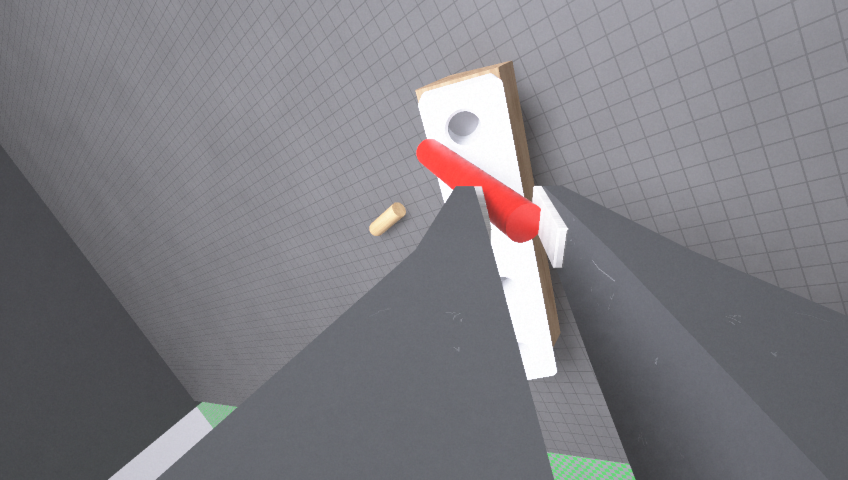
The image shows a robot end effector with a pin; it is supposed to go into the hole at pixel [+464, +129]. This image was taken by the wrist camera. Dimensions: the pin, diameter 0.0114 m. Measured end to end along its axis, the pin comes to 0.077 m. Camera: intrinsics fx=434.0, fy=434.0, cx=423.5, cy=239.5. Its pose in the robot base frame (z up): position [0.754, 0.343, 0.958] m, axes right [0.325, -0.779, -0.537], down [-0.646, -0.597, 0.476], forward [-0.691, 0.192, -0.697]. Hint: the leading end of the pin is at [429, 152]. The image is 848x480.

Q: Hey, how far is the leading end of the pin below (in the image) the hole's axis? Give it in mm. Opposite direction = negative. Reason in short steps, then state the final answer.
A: Tip at [429, 152], hole at [464, 129]
Gap along the axis ≈ 2.2 mm
Pushed straight in, it lands at [429, 150]
Its miss has a component of 22.1 px toward the bottom of the picture
Scale that way ≈ 2.42 px/mm
Offset = 22.1 / 2.42 = 9.1 mm
Answer: +9.1
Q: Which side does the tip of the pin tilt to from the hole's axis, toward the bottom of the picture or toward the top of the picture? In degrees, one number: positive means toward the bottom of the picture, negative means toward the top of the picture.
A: -1
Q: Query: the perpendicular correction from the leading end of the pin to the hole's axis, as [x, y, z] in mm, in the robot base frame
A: [12.9, -7.3, -8.4]
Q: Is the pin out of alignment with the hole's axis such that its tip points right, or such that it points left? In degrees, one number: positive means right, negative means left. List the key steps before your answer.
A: Tip at [429, 152]
50 mm back along its center line: [481, 190]
If it were straight, that would be at [423, 190]
The difference has a component of 57.9 px right
At about 3.18 px/mm, that's 57.9 / 3.18 = 18.2 mm
Its tail end leans asin(18.2 / 50) = 21° that way, so its tip points left
Answer: -21
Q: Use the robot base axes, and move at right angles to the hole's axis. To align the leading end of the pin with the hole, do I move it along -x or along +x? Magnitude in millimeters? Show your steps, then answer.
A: Move right ≈ 14.4 mm, along [0.34, -0.80, -0.50]
Move toward the bottom of the picture ≈ -9.1 mm, along [-0.88, -0.46, 0.14]
x: 14.4 × 0.34 + -9.1 × -0.88 = 12.9 mm
Answer: 12.9 mm +x
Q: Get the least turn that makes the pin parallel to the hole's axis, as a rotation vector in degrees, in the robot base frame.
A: [-19, -9, 3]
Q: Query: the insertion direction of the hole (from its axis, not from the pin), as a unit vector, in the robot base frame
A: [-0.34, 0.39, -0.86]
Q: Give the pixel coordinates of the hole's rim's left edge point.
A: [447, 129]
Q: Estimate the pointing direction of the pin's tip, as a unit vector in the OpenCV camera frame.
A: [-0.32, -0.42, 0.85]
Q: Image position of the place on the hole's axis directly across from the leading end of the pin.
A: [465, 130]
